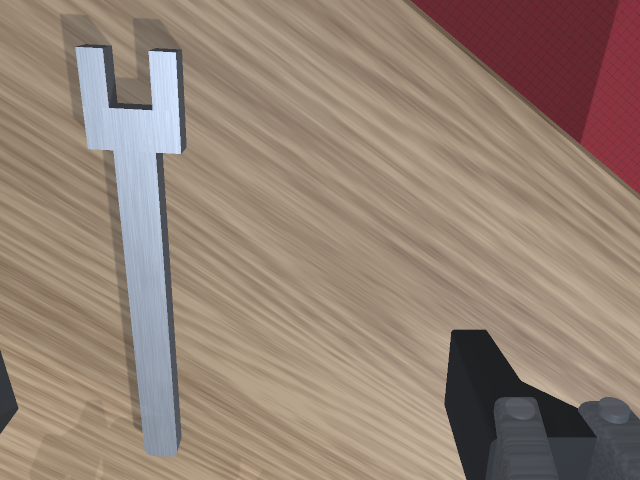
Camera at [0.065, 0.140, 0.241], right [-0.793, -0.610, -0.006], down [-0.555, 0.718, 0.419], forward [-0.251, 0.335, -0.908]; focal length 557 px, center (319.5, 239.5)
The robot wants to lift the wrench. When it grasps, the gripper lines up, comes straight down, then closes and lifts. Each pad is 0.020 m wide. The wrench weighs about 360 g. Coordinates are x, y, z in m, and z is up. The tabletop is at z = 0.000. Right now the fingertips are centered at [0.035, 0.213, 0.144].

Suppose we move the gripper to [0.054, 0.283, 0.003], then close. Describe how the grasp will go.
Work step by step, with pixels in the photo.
Open fingertips: [59, 260] and [257, 258]
Their height above the table: 0.003 m
Way in: clear.
The fingers overlap it by 0.008 m from their tips.
Width at the pads: 0.018 m
Once gripped, the pads press on it head-on.
Weight: about 360 g
Center of mass: [148, 263], 0.001 m horizontally from the middle of where it's gripped
The pads can hold that.
Answer: It's held firmly, and lifts cleanly.
